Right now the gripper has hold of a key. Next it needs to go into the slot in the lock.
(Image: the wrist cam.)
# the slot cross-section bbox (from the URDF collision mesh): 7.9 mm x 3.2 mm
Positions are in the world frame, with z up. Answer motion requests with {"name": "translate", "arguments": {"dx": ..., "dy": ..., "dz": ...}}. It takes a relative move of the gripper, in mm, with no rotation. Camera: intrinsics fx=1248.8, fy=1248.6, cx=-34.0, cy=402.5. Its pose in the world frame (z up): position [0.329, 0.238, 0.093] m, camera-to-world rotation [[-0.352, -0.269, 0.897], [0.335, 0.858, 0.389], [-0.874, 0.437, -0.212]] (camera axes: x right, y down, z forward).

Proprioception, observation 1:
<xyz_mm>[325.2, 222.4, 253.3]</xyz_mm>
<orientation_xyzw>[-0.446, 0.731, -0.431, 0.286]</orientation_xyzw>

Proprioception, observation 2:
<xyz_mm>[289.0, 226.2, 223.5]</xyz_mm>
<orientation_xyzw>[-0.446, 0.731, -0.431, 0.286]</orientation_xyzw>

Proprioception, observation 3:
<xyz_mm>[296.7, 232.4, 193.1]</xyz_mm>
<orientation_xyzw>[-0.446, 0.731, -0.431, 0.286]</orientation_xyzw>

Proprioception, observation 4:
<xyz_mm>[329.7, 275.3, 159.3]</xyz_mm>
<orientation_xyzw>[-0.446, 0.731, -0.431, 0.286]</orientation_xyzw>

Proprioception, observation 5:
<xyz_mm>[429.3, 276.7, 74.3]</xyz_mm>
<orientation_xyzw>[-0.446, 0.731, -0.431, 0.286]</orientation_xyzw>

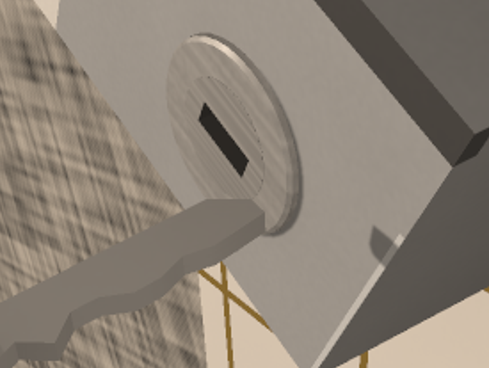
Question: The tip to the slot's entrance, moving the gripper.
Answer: {"name": "translate", "arguments": {"dx": 13.7, "dy": -3.5, "dz": -6.2}}

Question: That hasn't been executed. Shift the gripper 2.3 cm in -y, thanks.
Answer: {"name": "translate", "arguments": {"dx": 0.0, "dy": -23.0, "dz": 0.0}}
